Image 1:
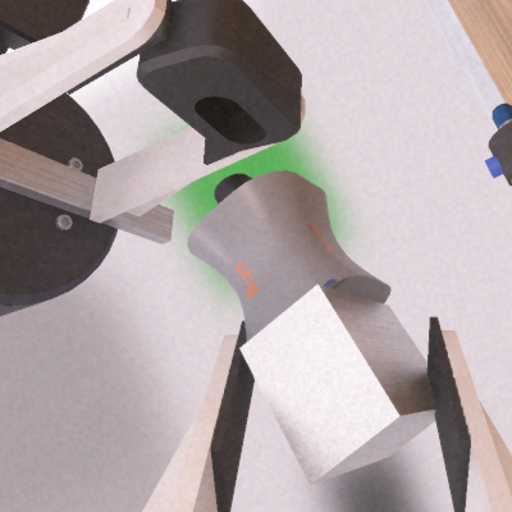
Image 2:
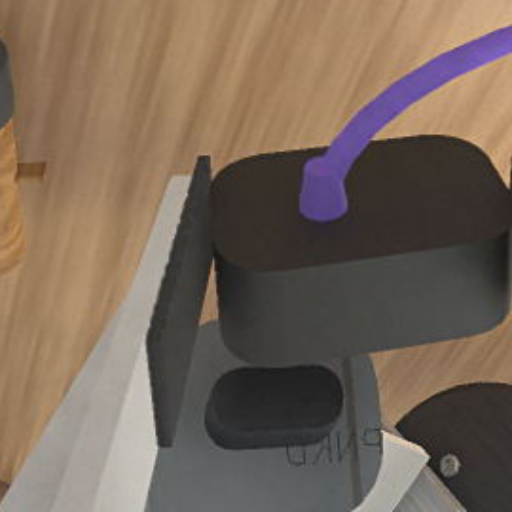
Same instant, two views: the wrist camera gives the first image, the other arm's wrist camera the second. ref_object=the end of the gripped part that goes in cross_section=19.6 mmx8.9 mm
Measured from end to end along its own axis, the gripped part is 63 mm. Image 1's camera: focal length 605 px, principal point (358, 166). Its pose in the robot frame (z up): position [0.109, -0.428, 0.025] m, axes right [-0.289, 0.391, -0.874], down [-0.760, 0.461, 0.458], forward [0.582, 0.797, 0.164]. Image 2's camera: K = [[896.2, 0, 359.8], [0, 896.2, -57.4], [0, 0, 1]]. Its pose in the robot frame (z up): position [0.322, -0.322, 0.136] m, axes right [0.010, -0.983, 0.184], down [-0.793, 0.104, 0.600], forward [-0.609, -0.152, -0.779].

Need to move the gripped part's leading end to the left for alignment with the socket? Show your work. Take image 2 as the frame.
Leading end at (279, 397), socket at (325, 304)
Gap along the axis ≈ 15.4 mm
Pushed straight in, it lands at (275, 309)
Its miss has a component of 50.8 px to the left
Scale that way ≈ 7.36 px/mm
Offset = 50.8 / 7.36 = 6.9 mm
So: no

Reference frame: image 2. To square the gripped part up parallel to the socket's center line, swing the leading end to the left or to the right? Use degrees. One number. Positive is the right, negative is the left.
-10

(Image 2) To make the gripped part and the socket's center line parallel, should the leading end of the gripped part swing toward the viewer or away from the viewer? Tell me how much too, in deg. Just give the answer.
away, 30 degrees

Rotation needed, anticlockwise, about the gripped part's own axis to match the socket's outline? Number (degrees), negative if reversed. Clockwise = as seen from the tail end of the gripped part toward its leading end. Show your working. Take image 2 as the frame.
Across its leading end, its midline runs from (214, 400) to (343, 394)
Matched to the socket, that would run from (214, 404) to (342, 390)
So it's rolled about 3° anticlockwise
So: -3

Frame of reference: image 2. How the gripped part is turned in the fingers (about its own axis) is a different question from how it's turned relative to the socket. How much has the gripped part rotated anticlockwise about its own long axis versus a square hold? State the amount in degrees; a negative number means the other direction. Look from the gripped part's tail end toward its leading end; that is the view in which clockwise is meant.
28

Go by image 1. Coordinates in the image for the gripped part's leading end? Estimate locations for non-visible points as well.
(244, 192)

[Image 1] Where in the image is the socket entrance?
(231, 121)

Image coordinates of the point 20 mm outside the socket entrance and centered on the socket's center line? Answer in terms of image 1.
(224, 198)

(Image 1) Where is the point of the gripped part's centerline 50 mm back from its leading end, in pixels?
(357, 380)

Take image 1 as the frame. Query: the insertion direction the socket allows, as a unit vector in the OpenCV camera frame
[-0.02, -0.88, 0.47]

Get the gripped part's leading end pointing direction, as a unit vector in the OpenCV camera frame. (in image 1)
[-0.53, -0.71, 0.47]

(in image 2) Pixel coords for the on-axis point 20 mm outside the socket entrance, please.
(328, 416)

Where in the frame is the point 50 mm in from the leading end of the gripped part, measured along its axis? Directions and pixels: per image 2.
(241, 474)

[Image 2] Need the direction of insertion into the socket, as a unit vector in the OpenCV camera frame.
[-0.01, -0.94, -0.33]

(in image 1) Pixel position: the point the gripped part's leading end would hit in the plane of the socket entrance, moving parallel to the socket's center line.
(248, 135)

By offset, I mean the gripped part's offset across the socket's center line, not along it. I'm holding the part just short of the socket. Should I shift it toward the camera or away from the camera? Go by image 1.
I should shift it toward the camera.

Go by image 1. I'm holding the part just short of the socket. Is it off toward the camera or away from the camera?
It's off away from the camera.

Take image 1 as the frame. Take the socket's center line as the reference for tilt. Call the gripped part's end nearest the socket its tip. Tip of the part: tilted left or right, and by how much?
Left by 29°

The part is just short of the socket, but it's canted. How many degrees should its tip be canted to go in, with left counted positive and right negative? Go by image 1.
-29°
